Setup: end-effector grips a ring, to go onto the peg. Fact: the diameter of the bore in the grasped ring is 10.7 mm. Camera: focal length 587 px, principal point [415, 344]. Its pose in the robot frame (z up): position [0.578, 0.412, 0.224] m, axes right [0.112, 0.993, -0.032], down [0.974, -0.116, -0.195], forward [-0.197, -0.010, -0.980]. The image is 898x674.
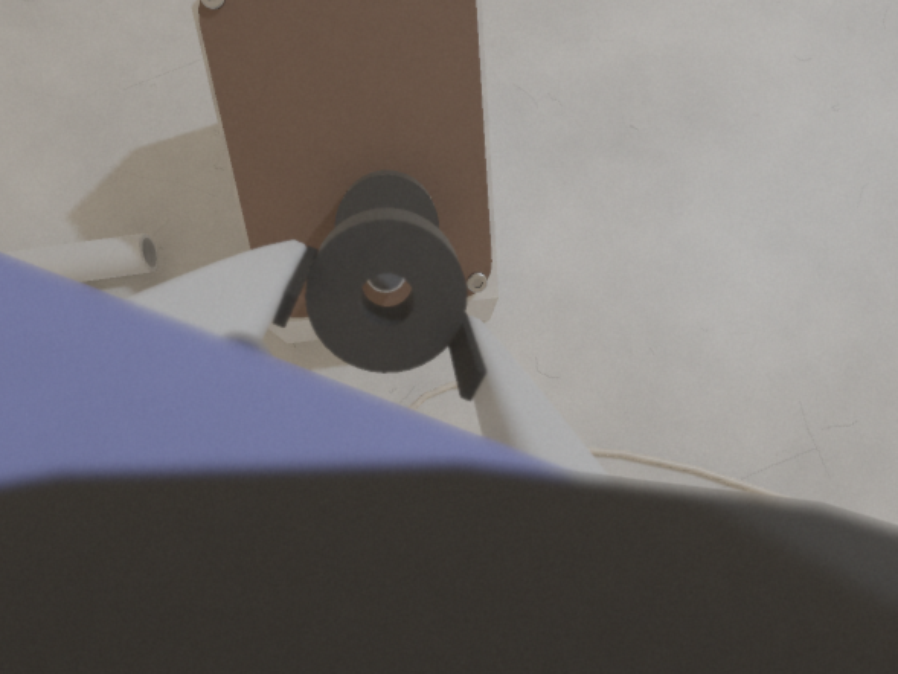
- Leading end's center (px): [387, 282]
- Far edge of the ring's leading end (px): [385, 349]
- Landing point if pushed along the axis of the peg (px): [387, 271]
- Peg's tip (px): [385, 273]

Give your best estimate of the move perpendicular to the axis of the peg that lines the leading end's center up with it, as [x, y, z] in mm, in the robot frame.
[0.4, -0.4, -0.3]

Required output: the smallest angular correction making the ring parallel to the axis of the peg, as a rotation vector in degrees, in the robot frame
[0, 0, 0]

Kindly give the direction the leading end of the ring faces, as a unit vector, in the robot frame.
[-0.57, 0.00, -0.82]
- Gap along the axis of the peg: 8.2 mm
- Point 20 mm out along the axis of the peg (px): [384, 303]
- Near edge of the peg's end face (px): [386, 256]
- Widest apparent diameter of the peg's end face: 36 px
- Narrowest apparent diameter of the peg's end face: 34 px
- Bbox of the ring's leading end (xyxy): [312, 207, 460, 349]
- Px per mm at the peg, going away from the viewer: 4.3

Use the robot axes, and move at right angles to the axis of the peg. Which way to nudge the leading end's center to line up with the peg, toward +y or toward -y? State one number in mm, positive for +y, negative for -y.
-0.4
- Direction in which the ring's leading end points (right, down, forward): [-0.04, -0.40, 0.92]
